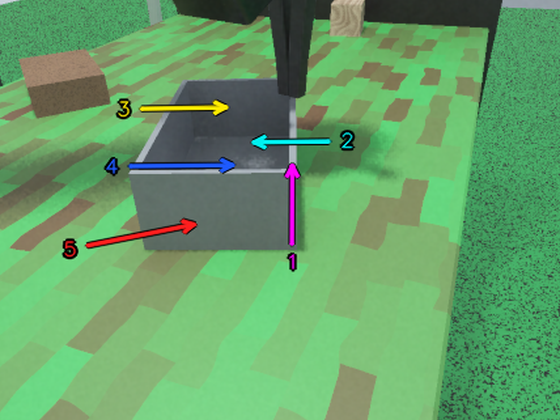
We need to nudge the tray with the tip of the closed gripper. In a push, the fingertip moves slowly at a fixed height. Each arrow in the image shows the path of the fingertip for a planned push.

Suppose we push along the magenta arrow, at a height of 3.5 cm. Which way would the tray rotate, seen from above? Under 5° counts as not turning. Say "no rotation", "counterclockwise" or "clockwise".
counterclockwise
